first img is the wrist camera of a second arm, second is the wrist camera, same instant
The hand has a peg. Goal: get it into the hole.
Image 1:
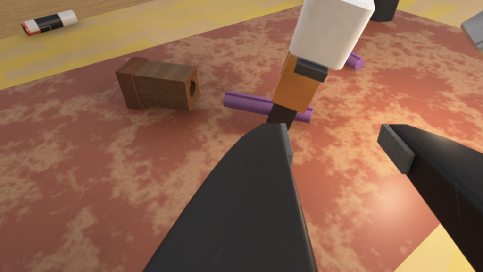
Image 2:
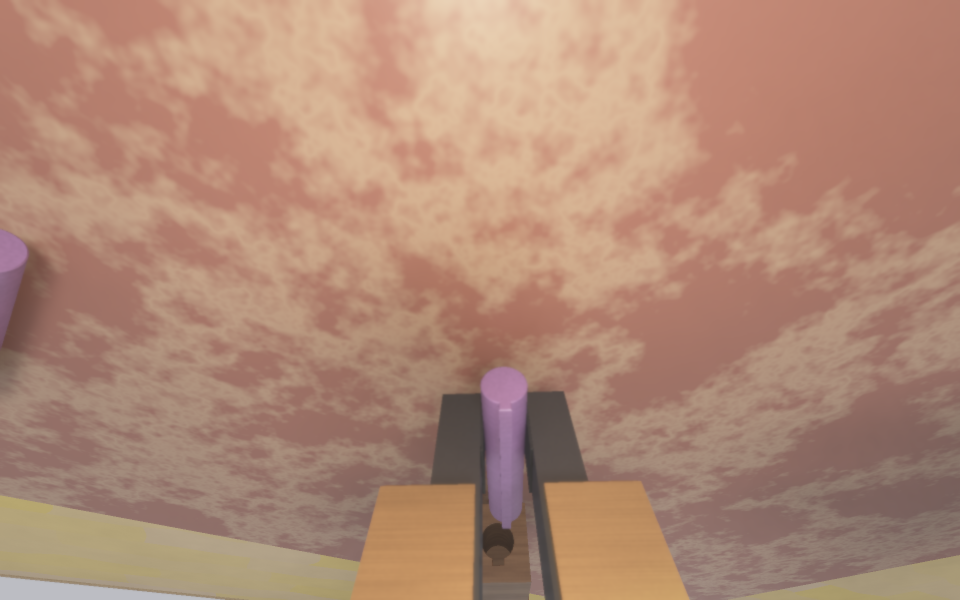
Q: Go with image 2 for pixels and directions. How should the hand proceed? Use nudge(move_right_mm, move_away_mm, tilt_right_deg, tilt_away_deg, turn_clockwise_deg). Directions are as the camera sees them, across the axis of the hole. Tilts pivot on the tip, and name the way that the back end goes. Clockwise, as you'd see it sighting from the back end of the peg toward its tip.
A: nudge(-3.4, -3.2, 0, -3, 0)
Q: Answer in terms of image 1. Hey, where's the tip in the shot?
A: (225, 99)
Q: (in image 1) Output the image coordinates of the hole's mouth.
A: (192, 89)
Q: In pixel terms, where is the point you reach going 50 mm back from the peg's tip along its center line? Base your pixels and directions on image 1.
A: (284, 110)
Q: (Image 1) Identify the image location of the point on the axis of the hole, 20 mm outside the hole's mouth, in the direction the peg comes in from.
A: (214, 92)
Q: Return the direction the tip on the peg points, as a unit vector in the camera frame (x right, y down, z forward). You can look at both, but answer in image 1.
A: [-0.97, -0.20, 0.15]
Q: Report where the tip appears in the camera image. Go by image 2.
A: (505, 505)
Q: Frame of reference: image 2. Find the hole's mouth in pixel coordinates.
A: (497, 540)
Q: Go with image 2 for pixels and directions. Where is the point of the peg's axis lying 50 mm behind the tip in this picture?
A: (504, 430)
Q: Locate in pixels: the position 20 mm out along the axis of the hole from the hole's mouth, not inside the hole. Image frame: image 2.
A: (497, 523)
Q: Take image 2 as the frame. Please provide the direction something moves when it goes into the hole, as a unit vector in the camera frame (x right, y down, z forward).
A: [0.04, 0.74, 0.67]
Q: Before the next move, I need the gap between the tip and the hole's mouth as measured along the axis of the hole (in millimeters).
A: 30 mm
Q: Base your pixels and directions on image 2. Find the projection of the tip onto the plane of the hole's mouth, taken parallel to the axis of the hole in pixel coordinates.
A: (505, 532)
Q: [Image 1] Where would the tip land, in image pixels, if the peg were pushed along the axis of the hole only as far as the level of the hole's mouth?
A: (191, 94)
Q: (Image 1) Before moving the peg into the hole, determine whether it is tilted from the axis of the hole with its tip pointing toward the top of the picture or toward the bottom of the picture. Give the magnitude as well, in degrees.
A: up, 3°
